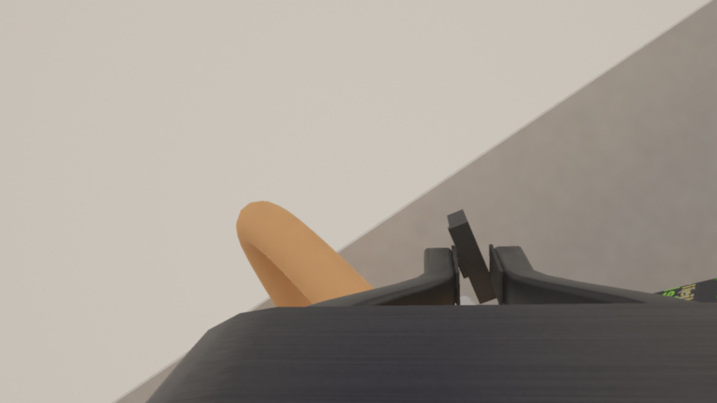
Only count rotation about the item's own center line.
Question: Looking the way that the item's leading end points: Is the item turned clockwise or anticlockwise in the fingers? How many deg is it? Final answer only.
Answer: 21 degrees anticlockwise

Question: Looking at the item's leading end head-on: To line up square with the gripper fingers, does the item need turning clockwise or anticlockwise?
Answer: anticlockwise

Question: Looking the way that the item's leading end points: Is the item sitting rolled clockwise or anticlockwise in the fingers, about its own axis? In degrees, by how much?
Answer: 21 degrees anticlockwise

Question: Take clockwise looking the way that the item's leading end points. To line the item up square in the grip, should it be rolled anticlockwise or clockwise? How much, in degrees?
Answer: 21 degrees clockwise
